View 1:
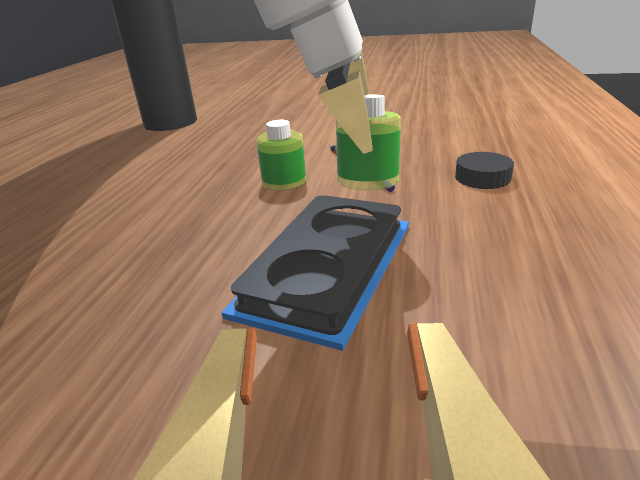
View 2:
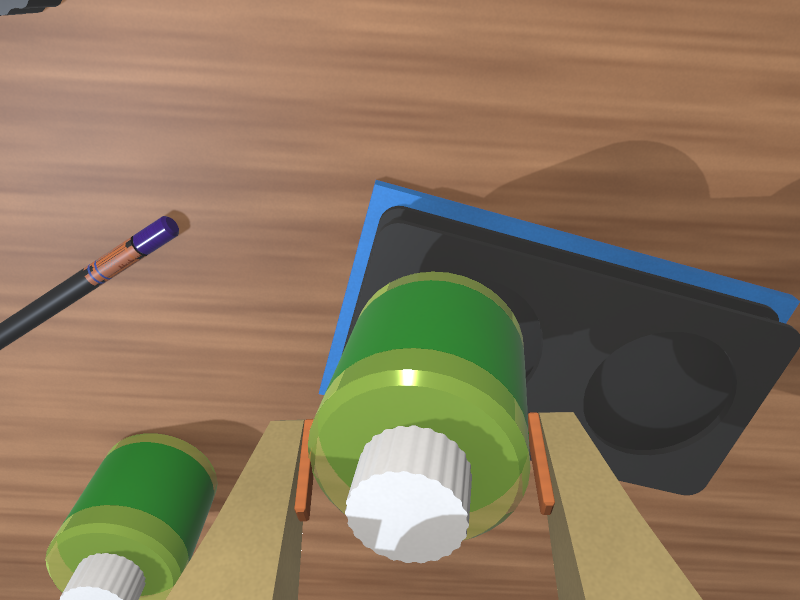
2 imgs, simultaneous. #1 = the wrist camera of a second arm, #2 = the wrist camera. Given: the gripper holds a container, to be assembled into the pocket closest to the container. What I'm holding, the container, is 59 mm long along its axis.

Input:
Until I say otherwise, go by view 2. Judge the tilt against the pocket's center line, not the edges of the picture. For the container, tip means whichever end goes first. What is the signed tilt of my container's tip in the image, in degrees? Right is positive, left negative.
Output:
8°
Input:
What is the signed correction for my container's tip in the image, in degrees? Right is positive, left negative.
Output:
-8°
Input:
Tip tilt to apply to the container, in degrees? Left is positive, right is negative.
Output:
+8°
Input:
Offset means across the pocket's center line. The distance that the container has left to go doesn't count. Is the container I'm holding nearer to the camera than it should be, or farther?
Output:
It's nearer than it should be.
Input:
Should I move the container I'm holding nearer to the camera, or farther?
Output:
I should move it farther.
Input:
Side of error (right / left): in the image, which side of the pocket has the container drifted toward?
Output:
Left
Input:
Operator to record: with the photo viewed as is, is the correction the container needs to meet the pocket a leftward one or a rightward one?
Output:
Rightward
